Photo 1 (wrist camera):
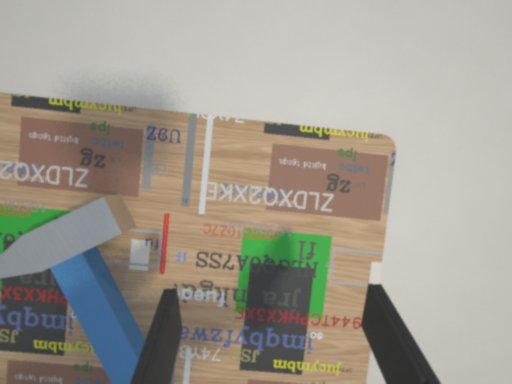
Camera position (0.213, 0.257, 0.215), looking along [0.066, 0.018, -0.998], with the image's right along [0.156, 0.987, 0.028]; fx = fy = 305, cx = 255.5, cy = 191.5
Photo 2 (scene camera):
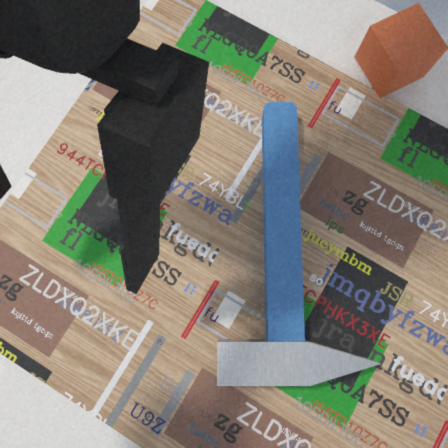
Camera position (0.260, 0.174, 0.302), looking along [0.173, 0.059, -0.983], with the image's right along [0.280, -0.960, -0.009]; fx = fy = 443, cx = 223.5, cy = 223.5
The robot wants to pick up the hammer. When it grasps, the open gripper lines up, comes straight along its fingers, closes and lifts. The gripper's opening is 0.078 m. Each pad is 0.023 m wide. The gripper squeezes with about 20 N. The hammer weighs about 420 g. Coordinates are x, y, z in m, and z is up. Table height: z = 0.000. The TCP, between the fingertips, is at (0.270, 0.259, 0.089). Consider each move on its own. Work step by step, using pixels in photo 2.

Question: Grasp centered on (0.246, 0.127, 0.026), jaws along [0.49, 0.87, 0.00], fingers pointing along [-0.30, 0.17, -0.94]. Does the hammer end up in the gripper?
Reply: Open fingertips: (251, 303) and (344, 399)
Their height above the table: 0.026 m
Way in: clear.
The fingers overlap it by 0.004 m from their tips.
They meet a corner or a slope.
That's too steep for friction to hold.
Answer: No

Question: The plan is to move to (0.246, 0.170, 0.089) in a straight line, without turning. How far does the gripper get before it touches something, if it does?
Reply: Path of the gripper's tip: (66, 236) to (228, 337)
Height above the table: 0.089 m to 0.089 m
Nothing is in the way.
Answer: All the way

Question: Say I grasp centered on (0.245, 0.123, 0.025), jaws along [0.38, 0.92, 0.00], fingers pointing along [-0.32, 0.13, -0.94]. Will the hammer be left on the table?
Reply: Open fingertips: (252, 313) and (356, 397)
Their height above the table: 0.025 m
Way in: clear.
The fingers overlap it by 0.005 m from their tips.
They meet a corner or a slope.
That's too steep for friction to hold.
Answer: Yes.
